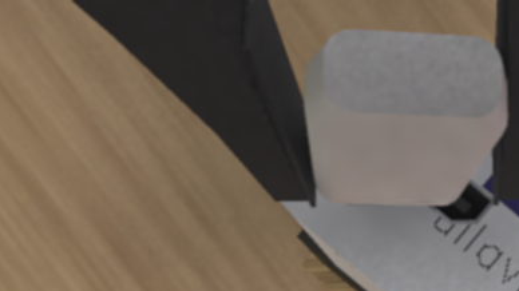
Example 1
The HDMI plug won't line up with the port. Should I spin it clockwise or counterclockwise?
Spin it 41° clockwise.

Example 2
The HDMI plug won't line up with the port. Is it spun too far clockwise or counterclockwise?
It's spun 41° too far counterclockwise.

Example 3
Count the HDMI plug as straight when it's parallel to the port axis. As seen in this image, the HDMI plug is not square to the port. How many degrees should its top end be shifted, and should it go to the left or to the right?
7 degrees, to the left

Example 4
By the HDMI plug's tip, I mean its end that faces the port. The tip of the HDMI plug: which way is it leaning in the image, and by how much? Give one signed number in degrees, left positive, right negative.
7°

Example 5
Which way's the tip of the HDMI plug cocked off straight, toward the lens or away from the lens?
Away

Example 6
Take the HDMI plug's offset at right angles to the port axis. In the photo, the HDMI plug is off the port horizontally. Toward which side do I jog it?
The right side
